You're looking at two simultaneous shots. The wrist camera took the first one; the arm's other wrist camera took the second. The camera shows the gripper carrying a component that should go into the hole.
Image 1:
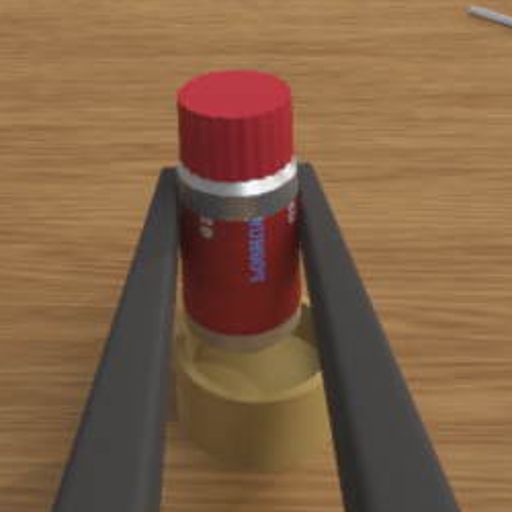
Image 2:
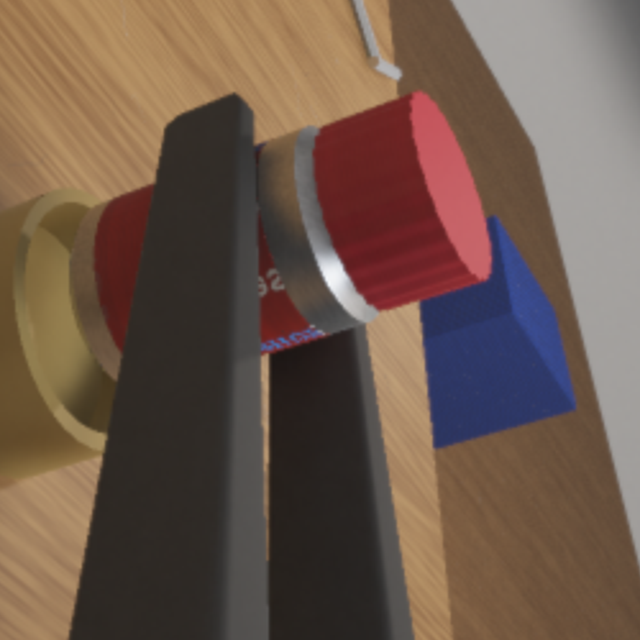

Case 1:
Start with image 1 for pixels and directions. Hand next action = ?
Shift the component 3.0 mm right. Then guide it straight in.
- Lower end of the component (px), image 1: [242, 318]
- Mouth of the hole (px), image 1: [258, 338]
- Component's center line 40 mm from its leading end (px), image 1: [235, 120]
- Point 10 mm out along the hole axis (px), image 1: [257, 290]
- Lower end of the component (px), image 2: [113, 297]
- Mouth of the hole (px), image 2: [94, 312]
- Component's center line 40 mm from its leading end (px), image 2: [407, 197]
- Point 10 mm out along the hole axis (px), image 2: [160, 288]
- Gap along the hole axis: 5.2 mm
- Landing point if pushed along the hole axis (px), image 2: [79, 309]
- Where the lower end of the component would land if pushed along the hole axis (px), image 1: [243, 344]

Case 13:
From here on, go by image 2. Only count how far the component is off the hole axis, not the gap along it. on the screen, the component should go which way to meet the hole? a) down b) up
a

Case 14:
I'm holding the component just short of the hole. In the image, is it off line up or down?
up
